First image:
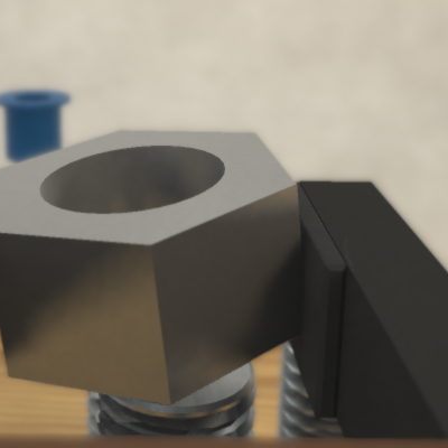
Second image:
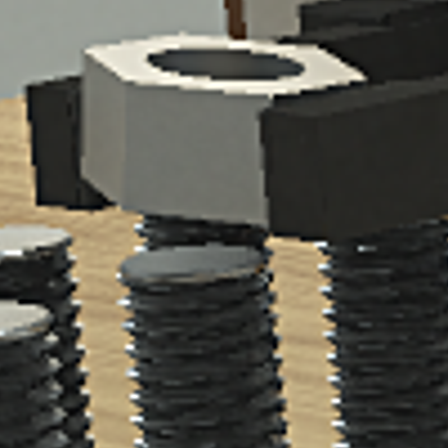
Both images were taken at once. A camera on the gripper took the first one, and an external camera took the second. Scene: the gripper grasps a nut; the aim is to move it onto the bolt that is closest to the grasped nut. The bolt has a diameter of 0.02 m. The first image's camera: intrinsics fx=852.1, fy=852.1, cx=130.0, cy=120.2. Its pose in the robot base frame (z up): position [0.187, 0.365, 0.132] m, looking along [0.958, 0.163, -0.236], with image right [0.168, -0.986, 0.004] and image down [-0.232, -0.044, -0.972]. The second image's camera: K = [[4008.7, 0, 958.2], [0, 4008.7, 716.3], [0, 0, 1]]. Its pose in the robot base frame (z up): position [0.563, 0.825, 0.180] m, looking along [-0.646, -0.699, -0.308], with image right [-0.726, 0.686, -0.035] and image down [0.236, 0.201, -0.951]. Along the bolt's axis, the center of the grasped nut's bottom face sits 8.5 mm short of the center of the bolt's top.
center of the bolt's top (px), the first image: (175, 364)
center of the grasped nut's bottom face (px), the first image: (150, 313)
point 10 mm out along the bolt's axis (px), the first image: (177, 289)
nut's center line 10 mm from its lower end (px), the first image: (139, 234)
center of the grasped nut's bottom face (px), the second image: (221, 192)
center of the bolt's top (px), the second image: (191, 258)
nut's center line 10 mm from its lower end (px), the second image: (224, 117)
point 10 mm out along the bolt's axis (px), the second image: (184, 183)
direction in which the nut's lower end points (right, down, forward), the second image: [-0.09, 0.93, 0.34]
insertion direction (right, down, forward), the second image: [0.04, 0.95, 0.31]
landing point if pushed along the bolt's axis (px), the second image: (227, 256)
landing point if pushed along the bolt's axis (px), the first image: (149, 379)

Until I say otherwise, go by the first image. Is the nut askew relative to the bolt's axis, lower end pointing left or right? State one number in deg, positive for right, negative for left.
7

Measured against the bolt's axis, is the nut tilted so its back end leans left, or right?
left

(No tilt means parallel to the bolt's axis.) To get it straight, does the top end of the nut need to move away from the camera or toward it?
Away

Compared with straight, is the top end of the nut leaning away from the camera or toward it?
Toward

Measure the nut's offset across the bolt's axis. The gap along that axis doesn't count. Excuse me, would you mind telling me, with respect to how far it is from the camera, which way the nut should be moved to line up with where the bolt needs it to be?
Farther from the camera

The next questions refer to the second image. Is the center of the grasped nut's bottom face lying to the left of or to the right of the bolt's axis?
right
